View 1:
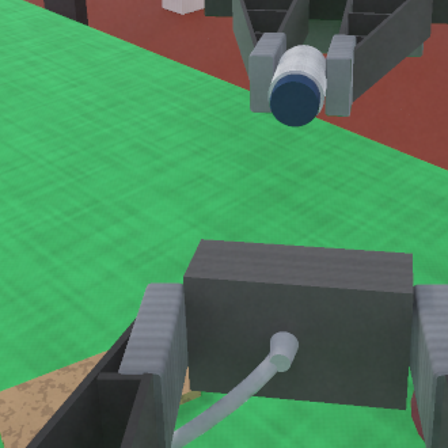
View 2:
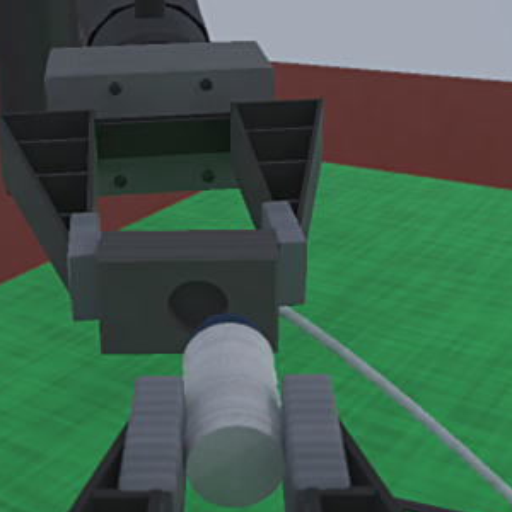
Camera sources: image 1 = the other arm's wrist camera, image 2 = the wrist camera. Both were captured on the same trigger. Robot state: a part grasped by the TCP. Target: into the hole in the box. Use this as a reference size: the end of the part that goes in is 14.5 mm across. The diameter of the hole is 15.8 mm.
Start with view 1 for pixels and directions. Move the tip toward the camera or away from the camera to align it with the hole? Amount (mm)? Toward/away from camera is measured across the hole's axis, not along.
Away, 22.2 mm
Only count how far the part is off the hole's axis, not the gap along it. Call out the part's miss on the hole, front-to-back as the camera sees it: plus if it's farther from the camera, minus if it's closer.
-22.2 mm
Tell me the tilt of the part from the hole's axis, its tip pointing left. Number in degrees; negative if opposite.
-2
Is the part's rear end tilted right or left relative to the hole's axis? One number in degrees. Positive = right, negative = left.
-2
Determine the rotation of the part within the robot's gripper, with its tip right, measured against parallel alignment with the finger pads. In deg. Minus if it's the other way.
2
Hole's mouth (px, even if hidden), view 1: [294, 298]
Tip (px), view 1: [294, 104]
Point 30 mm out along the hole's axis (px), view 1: [309, 232]
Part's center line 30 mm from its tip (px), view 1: [302, 72]
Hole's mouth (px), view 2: [197, 307]
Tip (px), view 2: [227, 345]
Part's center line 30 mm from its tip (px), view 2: [234, 446]
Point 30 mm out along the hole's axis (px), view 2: [194, 374]
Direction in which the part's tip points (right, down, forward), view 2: [-0.04, -0.33, 0.94]
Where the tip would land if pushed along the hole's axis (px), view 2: [226, 217]
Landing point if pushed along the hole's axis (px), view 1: [259, 197]
